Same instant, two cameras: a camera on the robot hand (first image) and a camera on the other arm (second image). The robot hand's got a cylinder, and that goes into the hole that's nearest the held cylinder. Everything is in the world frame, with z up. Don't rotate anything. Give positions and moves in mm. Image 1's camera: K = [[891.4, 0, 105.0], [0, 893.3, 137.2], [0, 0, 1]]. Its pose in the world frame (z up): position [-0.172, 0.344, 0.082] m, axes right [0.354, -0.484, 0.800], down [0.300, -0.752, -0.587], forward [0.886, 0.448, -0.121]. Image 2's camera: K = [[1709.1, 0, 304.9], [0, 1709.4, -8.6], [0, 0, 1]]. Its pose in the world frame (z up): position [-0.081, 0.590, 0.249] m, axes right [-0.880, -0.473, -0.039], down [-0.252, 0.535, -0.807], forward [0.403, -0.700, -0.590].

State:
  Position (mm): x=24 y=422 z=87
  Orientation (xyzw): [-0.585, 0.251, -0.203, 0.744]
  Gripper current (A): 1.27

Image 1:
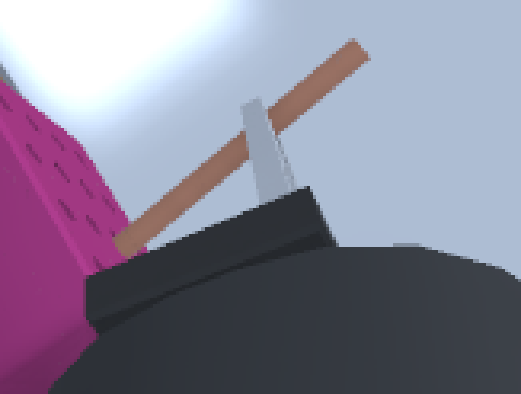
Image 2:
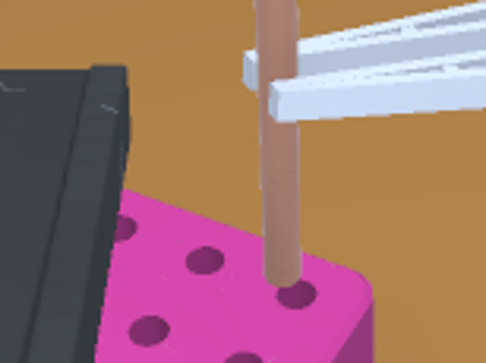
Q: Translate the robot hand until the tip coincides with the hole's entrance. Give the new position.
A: x=23 y=420 z=81

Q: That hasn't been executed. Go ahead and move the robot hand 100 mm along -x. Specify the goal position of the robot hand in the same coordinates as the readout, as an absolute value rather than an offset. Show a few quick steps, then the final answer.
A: Now at x=24 y=422 z=87
Move by x=-100 y=0 z=0
x: 24 - 100 = -76
y: 422 + 0 = 422
z: 87 + 0 = 87
So: x=-76 y=422 z=87
